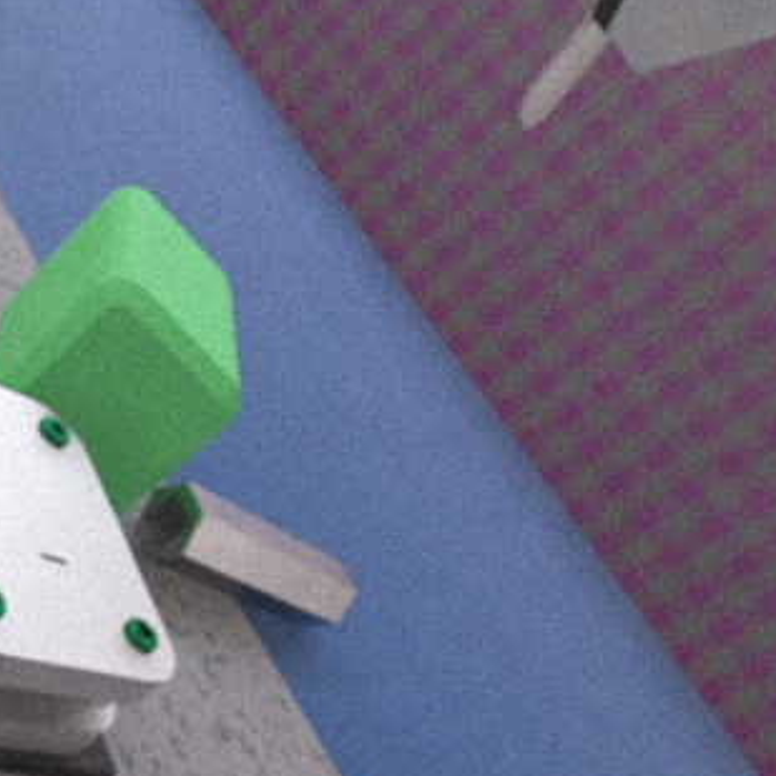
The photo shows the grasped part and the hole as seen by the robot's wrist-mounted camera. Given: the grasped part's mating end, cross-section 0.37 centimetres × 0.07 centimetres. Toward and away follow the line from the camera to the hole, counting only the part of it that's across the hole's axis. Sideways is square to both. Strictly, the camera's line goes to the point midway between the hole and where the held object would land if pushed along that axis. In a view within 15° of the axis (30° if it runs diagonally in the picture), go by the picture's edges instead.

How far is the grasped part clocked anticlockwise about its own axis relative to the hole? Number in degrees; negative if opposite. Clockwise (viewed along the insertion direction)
6

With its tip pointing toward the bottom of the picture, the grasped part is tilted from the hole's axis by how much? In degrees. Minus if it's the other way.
7

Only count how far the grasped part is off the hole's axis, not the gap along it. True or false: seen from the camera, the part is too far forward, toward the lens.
True

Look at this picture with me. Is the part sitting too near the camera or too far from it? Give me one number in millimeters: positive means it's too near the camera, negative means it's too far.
+2 mm

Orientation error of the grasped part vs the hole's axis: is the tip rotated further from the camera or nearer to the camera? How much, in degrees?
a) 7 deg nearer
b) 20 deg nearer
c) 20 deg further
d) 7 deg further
b

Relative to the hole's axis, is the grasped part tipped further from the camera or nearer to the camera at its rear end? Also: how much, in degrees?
20 deg further

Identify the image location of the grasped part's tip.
[521, 121]

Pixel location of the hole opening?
[54, 559]

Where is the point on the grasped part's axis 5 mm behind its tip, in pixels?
[569, 63]

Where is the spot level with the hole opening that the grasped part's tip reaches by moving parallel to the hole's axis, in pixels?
[53, 575]

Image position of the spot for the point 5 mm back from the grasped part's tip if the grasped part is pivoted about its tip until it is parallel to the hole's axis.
[579, 65]
